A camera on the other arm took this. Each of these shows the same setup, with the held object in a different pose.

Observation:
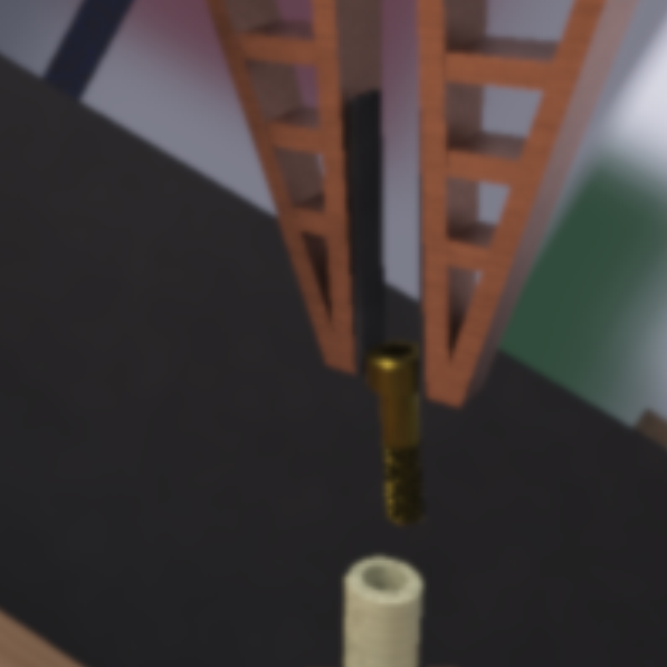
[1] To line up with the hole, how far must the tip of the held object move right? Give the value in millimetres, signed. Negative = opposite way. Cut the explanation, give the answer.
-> -1.8

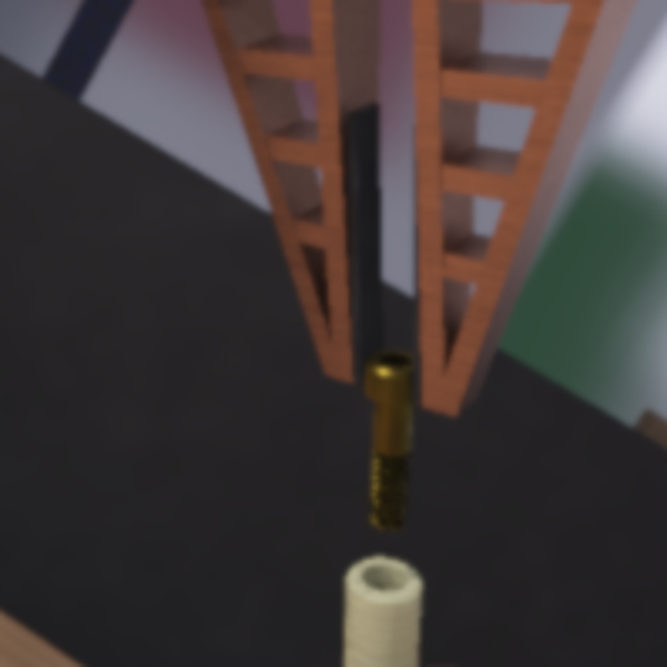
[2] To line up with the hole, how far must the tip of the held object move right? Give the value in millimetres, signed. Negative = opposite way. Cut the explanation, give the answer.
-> 0.0

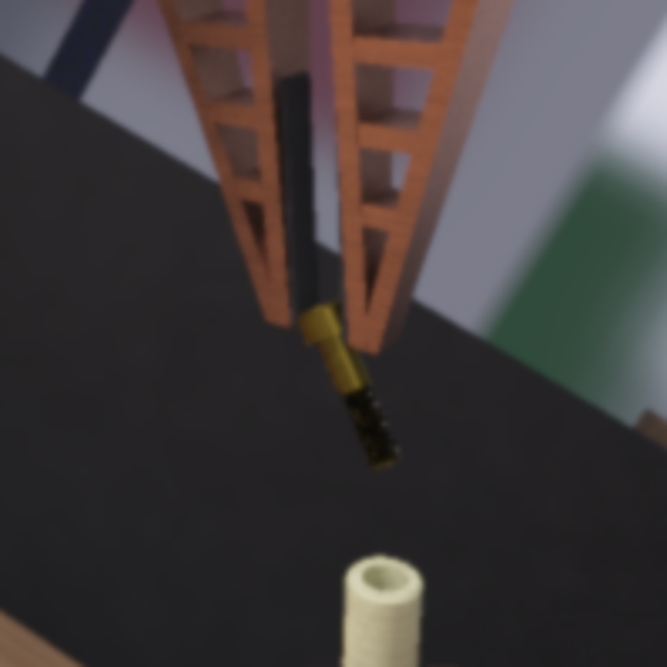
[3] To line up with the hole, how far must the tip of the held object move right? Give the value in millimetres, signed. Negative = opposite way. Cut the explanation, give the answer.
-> 0.5

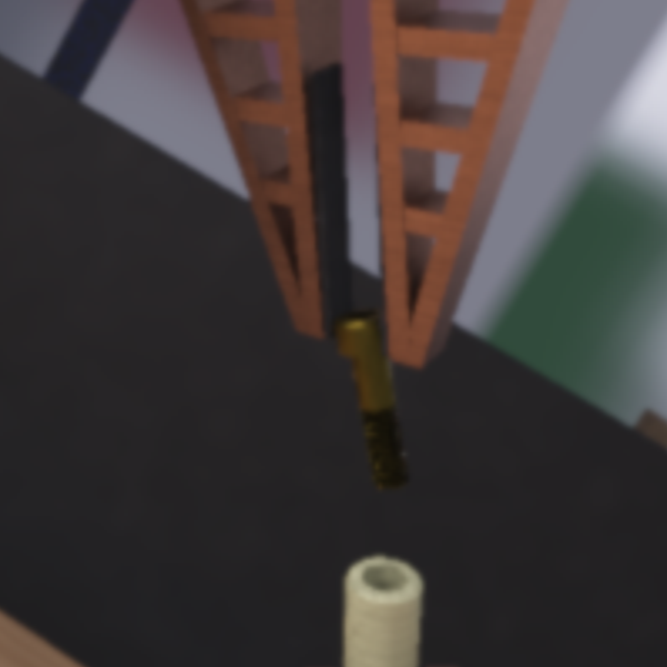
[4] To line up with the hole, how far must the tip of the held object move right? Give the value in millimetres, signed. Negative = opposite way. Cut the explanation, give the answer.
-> -0.2

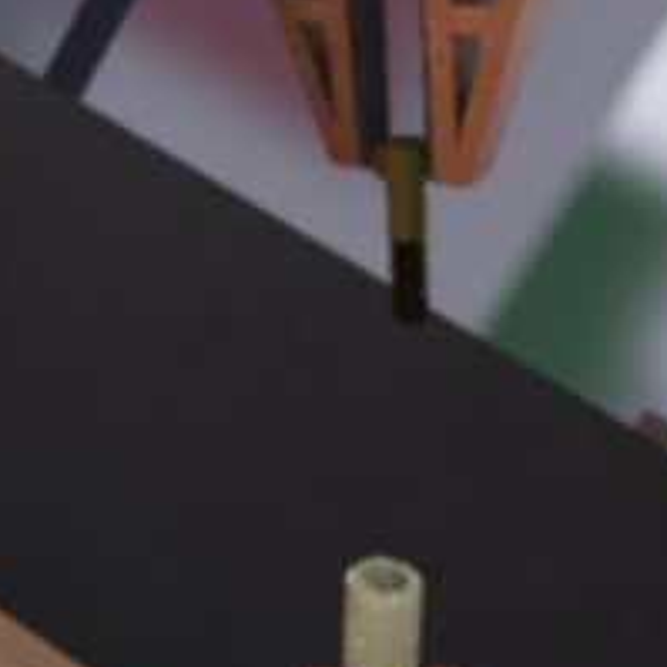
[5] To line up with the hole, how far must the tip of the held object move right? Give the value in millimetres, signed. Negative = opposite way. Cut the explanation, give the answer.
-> -1.1

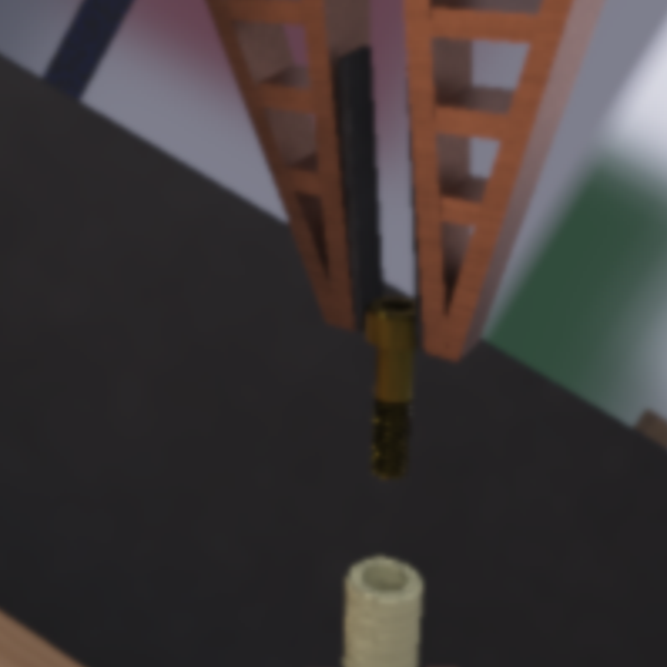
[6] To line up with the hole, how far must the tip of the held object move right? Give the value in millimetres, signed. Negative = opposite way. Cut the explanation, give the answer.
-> 0.1

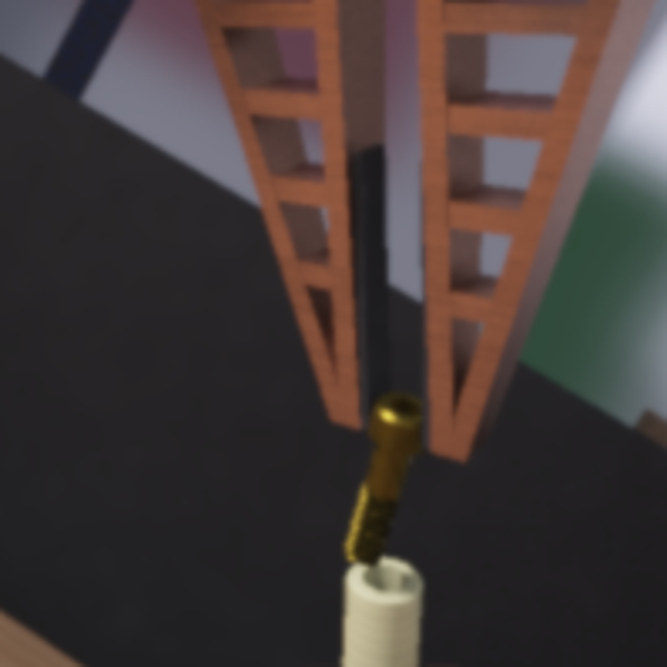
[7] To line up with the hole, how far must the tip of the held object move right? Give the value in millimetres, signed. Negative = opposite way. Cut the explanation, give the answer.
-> 2.4

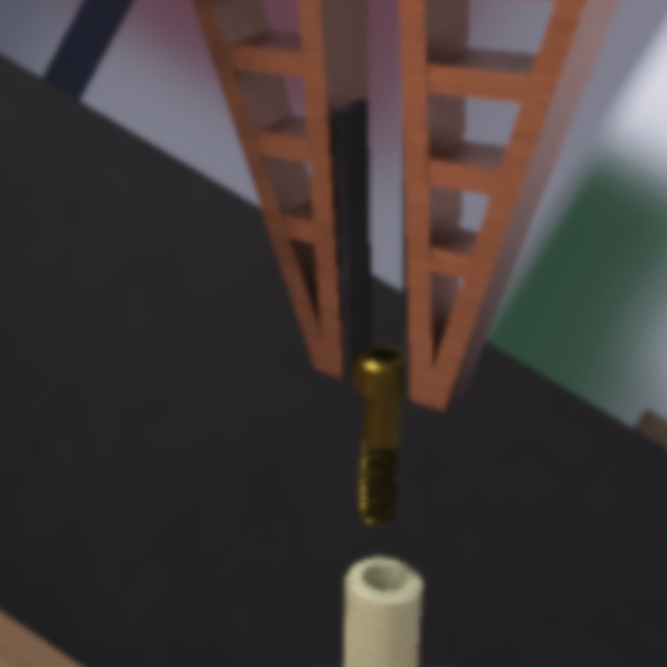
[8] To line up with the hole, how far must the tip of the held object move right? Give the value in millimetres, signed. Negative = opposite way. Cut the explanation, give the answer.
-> 1.1
